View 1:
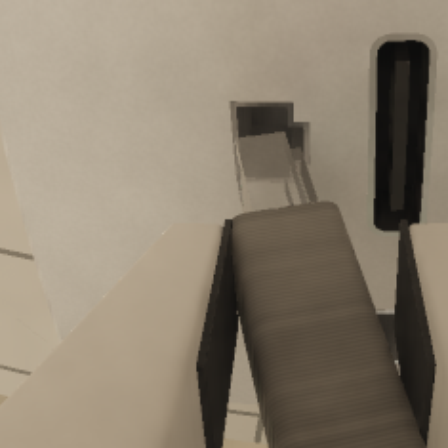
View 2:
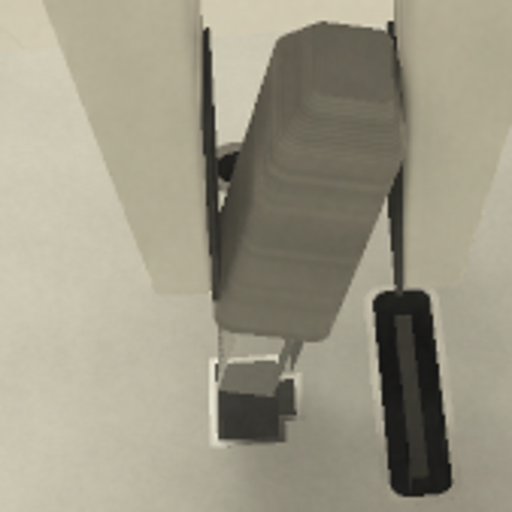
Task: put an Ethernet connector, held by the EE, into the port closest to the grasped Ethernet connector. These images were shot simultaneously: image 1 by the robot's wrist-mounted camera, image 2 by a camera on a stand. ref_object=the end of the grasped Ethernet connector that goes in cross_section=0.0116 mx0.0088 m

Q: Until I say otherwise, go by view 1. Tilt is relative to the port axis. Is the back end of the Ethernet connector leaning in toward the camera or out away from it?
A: away
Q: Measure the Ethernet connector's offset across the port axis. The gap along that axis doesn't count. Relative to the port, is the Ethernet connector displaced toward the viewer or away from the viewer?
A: Toward the viewer
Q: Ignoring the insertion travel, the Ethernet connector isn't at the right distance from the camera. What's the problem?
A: It's too close to the camera.
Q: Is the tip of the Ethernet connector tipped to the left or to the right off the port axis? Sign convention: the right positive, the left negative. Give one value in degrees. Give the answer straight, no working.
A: -17
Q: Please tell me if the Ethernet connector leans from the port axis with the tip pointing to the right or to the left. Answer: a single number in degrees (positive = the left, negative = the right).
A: 17
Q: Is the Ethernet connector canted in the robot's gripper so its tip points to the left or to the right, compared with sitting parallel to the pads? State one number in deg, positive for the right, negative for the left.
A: -13
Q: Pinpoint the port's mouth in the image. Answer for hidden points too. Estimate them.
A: (263, 143)
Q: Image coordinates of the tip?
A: (261, 165)
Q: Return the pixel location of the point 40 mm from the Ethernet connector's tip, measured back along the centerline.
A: (333, 422)
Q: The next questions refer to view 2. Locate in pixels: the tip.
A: (244, 353)
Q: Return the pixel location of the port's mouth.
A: (246, 400)
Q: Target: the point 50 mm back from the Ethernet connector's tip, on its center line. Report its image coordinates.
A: (342, 90)
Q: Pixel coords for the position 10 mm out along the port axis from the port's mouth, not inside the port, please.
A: (240, 343)
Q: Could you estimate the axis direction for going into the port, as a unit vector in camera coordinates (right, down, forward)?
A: [0.08, 0.72, 0.69]
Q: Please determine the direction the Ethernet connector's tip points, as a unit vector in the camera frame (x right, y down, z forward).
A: [-0.19, 0.59, 0.78]
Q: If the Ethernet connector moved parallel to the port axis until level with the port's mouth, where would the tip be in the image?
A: (249, 393)
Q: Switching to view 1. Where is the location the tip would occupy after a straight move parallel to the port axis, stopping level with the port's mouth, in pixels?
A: (265, 137)
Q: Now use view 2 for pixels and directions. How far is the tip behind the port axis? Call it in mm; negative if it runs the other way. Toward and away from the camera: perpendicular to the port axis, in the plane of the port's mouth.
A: 1.1
